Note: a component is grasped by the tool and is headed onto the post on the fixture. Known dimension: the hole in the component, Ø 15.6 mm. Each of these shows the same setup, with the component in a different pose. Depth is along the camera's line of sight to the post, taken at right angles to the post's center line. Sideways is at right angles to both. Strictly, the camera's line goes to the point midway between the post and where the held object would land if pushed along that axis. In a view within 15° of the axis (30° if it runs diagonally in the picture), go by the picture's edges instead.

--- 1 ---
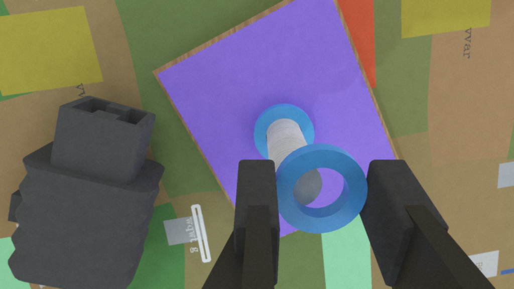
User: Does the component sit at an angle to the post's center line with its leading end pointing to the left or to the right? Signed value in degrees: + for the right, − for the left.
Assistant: 0.0

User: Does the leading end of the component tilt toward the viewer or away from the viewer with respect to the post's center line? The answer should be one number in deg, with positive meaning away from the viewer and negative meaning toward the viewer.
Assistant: 0.0

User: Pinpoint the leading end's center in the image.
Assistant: (317, 184)

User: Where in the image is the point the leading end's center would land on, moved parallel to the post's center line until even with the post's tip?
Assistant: (317, 184)

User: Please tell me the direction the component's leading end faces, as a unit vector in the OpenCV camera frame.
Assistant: [0.00, -0.33, 0.94]

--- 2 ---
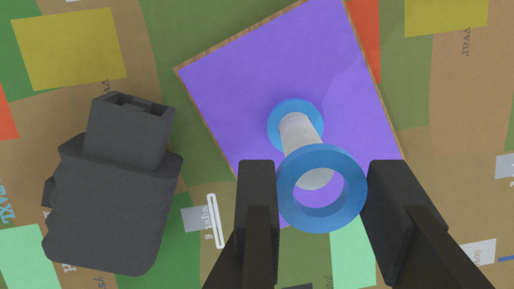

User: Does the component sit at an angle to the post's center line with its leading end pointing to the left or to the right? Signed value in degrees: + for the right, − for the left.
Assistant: 0.0

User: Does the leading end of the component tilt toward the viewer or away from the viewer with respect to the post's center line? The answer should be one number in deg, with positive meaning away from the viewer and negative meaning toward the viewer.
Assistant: 0.0

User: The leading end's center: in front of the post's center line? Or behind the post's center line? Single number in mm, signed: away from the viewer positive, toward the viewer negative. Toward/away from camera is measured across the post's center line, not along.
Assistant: 0

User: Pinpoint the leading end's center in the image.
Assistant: (317, 184)

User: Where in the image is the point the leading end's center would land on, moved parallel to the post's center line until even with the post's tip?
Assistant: (311, 169)

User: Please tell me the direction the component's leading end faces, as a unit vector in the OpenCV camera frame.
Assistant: [0.00, -0.33, 0.94]

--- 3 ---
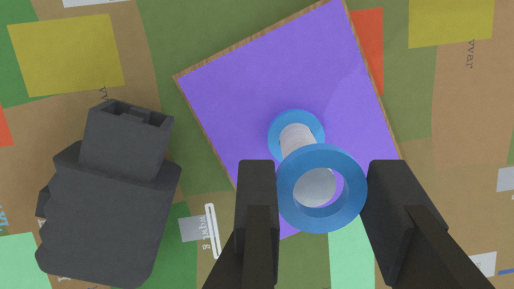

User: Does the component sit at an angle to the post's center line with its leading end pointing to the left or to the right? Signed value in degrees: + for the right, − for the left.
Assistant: 0.1

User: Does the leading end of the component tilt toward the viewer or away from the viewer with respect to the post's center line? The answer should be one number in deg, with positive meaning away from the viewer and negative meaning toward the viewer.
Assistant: 0.5

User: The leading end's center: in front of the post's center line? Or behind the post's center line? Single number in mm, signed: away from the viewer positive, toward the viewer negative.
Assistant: -4

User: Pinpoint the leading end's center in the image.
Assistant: (317, 184)

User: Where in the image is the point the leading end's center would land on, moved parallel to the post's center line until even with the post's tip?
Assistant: (313, 174)

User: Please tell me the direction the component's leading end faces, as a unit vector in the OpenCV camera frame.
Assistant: [0.01, -0.33, 0.95]

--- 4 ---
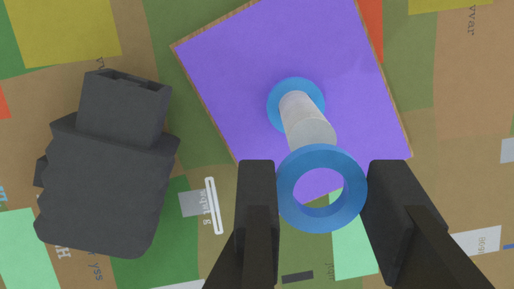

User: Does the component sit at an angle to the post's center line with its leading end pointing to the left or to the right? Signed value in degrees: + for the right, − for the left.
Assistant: 0.0

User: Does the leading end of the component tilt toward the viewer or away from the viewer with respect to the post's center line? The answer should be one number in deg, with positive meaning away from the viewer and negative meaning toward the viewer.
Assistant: 0.0

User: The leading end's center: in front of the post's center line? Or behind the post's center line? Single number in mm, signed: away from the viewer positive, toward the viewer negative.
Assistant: 9

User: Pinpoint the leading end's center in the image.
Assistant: (317, 184)

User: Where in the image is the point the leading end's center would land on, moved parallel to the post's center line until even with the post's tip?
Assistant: (312, 171)

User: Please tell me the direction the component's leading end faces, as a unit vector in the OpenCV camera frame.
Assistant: [0.00, -0.33, 0.94]

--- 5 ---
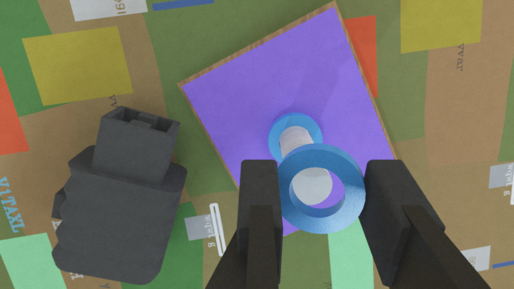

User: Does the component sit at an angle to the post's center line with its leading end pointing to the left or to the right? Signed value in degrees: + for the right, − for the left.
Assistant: 14.0

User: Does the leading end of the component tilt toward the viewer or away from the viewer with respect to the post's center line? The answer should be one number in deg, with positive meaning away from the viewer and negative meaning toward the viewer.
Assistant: 5.9

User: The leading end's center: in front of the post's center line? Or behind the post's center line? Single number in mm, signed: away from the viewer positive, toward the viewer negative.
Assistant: -7

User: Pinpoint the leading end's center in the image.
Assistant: (318, 184)

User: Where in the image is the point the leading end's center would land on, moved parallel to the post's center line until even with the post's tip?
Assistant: (310, 165)

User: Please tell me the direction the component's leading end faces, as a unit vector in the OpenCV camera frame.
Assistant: [0.26, -0.32, 0.91]

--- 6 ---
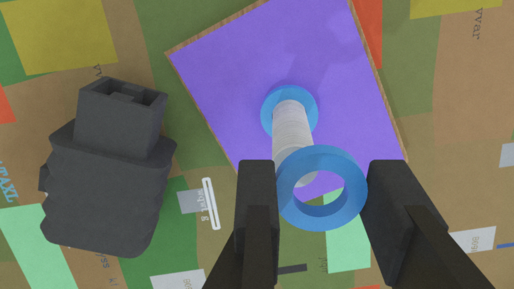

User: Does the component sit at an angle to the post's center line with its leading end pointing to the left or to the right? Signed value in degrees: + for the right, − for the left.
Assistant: -0.5

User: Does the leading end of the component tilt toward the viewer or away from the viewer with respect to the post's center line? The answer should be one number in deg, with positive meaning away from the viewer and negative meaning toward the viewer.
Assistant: -0.4

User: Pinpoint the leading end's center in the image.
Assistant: (317, 184)

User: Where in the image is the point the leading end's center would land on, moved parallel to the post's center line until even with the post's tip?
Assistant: (314, 167)

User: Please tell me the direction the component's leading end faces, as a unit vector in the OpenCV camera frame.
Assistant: [0.04, -0.43, 0.90]

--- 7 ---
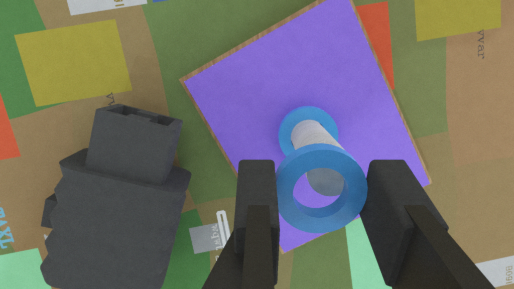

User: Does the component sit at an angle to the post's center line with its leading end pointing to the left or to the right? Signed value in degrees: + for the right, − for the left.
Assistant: 2.2

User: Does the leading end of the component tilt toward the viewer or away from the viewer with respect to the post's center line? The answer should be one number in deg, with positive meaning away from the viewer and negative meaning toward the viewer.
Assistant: -4.1

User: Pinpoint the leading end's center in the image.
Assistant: (317, 184)

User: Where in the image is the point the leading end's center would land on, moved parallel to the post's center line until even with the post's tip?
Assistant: (315, 181)

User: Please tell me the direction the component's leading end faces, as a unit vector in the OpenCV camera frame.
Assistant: [0.00, -0.33, 0.94]

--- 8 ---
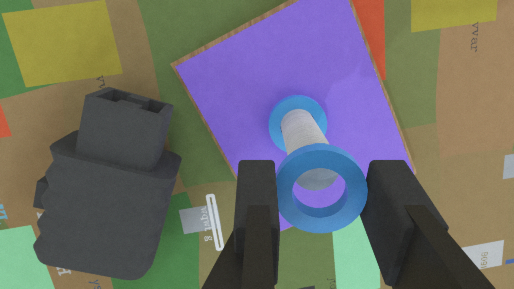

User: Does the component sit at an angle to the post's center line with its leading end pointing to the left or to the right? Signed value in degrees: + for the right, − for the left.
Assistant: 5.5

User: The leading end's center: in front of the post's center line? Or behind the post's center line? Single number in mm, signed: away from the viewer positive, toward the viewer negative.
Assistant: 2

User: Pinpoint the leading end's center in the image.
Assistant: (318, 184)

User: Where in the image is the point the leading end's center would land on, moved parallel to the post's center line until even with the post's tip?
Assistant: (314, 175)

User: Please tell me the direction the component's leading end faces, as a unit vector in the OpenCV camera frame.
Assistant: [0.10, -0.34, 0.93]
